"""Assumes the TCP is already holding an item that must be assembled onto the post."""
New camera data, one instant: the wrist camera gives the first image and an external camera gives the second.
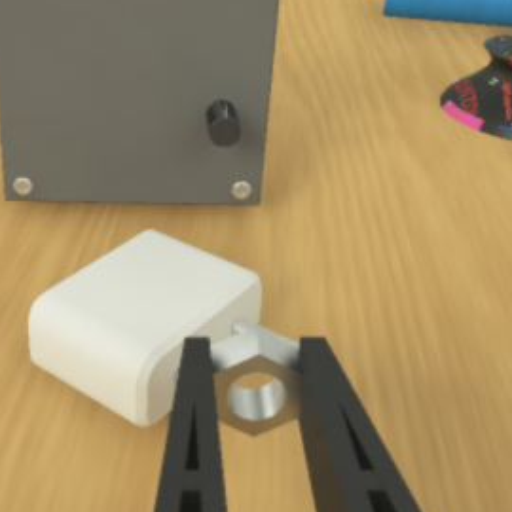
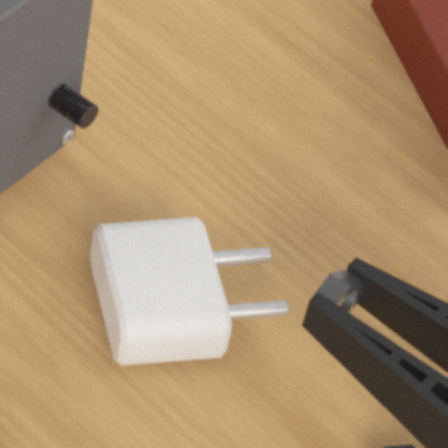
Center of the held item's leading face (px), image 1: x=251, y=366
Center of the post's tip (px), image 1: x=225, y=133
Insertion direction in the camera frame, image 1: [0.00, -0.48, 0.88]
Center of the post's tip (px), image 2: x=89, y=117
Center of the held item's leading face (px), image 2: x=325, y=291
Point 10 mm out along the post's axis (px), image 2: x=117, y=136
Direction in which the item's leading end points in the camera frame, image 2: [-0.70, -0.50, 0.51]
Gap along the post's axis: 83.0 mm
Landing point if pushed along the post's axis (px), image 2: x=84, y=125
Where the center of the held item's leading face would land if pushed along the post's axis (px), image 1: x=215, y=138
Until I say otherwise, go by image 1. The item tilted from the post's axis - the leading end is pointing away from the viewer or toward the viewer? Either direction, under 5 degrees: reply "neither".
neither
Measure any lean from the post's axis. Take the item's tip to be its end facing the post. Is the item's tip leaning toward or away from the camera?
It's leaning away from the camera.
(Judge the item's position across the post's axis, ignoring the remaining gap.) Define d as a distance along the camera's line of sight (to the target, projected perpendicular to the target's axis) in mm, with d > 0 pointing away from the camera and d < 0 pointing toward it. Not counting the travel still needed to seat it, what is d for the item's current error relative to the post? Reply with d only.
0.9
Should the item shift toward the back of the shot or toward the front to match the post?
Toward the front
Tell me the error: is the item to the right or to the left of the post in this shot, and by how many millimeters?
To the left, 2.5 millimeters
